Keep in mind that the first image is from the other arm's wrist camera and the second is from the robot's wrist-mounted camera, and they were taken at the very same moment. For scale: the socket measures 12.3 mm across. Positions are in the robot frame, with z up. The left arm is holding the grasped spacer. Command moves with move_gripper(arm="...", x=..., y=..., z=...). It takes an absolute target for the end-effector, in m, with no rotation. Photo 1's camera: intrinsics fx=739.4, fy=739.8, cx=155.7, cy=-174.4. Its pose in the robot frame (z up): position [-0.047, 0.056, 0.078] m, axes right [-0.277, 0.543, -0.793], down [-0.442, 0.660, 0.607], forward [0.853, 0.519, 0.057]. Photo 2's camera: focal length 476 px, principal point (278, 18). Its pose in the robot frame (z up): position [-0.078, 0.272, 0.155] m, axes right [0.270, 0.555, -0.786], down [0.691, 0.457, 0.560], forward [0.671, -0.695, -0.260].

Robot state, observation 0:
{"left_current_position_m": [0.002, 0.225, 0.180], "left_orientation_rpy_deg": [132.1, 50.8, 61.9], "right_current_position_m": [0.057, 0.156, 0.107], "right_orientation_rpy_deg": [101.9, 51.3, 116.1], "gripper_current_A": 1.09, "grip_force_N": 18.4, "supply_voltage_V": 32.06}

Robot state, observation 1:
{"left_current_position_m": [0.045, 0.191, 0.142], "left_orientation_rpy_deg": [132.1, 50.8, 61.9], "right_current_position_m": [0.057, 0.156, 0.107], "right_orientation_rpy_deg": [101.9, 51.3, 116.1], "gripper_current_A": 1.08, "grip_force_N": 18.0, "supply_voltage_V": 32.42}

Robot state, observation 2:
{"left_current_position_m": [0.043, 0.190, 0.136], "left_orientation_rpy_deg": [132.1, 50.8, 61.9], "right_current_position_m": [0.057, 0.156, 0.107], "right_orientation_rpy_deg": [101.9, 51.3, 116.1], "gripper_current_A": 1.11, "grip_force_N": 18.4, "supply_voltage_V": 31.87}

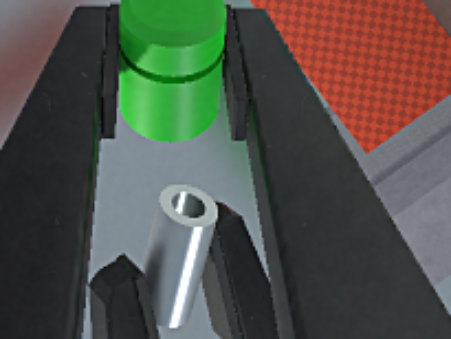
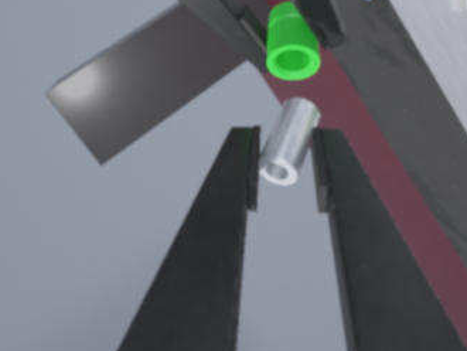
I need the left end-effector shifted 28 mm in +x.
move_gripper(arm="left", x=0.071, y=0.190, z=0.136)
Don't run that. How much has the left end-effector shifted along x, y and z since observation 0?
[0.041, -0.035, -0.044]
